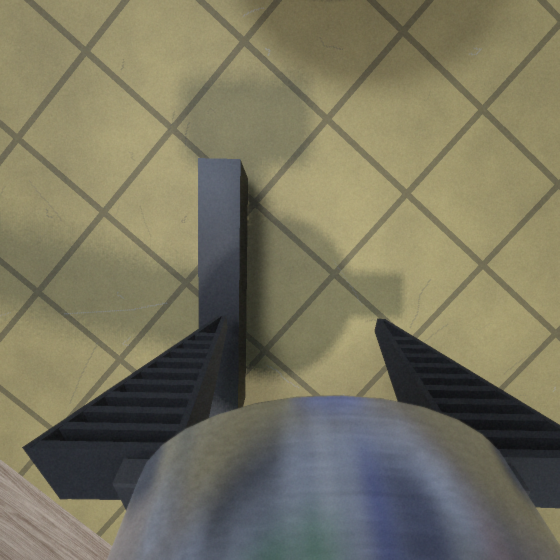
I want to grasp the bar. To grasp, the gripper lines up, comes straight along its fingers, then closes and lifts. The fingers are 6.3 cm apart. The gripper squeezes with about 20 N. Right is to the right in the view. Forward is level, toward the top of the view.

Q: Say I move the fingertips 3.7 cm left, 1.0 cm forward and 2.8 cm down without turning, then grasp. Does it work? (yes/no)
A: yes

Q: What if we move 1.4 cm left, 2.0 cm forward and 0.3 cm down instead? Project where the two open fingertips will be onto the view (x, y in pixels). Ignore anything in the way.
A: (194, 274) and (341, 277)

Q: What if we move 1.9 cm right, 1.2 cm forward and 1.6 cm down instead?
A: (273, 288) and (406, 291)

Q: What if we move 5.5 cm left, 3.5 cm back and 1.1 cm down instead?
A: (114, 389) and (248, 392)

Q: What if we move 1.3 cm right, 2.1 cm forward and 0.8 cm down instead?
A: (258, 272) and (400, 275)
